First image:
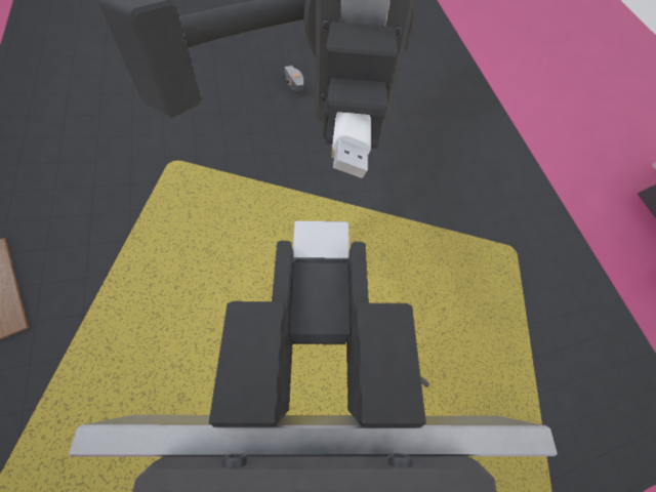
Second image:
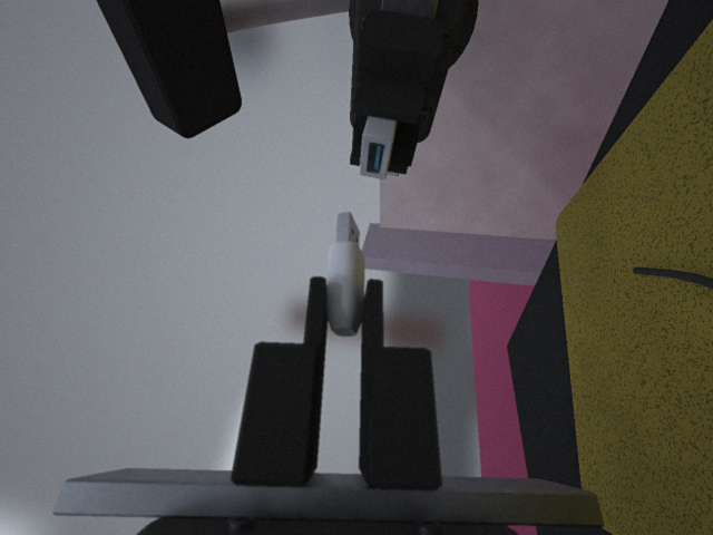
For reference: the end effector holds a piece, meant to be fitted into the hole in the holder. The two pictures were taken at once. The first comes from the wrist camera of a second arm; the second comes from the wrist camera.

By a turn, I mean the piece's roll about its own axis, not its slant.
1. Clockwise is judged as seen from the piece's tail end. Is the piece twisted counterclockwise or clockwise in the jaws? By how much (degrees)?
18° counterclockwise
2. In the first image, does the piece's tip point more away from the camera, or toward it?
toward
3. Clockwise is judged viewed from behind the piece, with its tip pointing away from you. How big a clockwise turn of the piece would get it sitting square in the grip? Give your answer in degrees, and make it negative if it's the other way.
18
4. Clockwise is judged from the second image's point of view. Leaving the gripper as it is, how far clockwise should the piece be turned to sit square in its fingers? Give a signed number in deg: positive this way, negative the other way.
18
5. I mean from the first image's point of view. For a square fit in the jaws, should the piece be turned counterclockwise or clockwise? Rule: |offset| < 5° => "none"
counterclockwise
